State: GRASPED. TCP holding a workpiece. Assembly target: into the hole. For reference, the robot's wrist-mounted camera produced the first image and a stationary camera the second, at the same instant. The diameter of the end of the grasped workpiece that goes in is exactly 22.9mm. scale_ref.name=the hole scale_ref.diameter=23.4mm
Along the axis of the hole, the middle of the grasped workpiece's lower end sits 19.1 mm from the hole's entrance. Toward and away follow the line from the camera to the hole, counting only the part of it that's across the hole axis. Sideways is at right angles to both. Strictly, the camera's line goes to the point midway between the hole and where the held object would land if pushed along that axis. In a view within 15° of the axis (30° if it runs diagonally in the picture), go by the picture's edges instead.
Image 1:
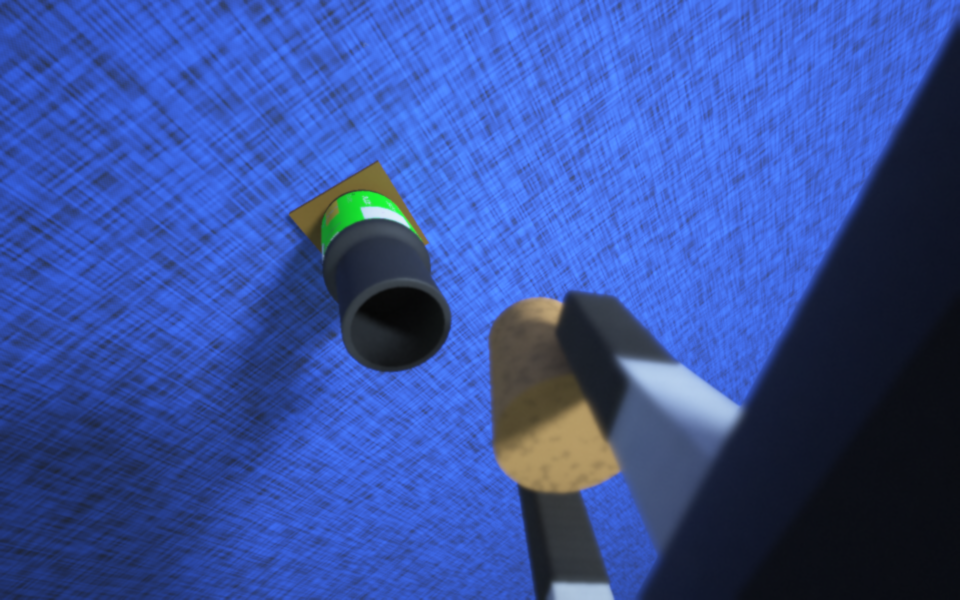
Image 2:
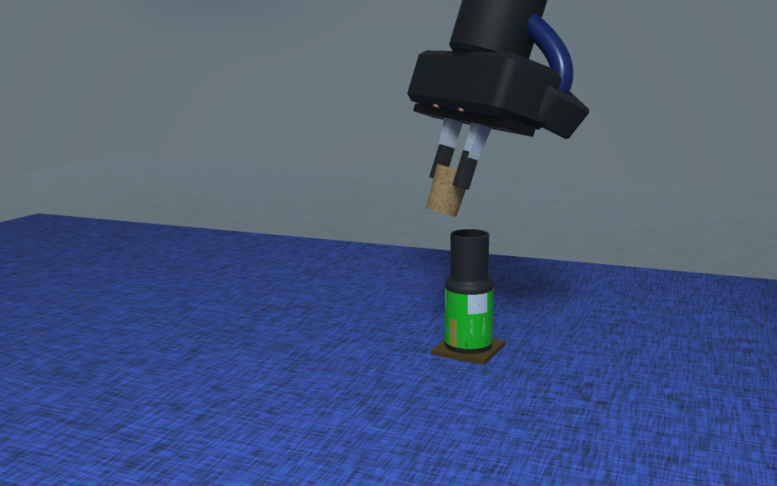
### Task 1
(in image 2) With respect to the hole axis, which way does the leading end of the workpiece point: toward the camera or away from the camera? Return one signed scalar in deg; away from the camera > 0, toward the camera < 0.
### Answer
-8
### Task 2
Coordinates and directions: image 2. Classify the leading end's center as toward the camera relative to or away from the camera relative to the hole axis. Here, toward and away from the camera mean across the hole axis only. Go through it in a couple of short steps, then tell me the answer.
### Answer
Image 2: leading end at (441, 212), hole at (469, 233)
Image 1: leading end at (534, 339), hole at (399, 328)
Let g be the gap along the axis, d the offset away from image 2's camera, and s the offset to the right in image 2
s ≈ -20.1 mm
In image 2 it looks 14.1 mm out along the axis: 0.97 g + 0.23 d = 14.1
In image 1 it looks 27.7 mm across the axis (right is positive): -0.77 d - 0.64 s = 27.7
Solving: g = 19.1 mm, d = -19.3 mm
So: Toward
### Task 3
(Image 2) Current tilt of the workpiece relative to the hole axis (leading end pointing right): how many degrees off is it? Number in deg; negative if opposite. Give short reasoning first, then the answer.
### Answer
Leading end at (441, 212)
30 mm back along its center line: (454, 169)
If it were straight, that would be at (441, 168)
The difference has a component of 12.9 px right
At about 1.49 px/mm, that's 12.9 / 1.49 = 8.7 mm
Its tail end leans asin(8.7 / 30) = 17° that way, so its leading end points left
So: -17
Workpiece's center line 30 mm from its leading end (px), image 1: (569, 436)
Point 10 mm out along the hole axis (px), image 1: (407, 350)
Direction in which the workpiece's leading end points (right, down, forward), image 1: [-0.07, -0.41, 0.91]
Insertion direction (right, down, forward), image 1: [-0.38, -0.45, 0.81]
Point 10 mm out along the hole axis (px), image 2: (470, 219)
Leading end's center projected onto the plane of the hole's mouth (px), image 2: (440, 239)
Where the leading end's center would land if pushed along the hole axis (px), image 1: (501, 302)
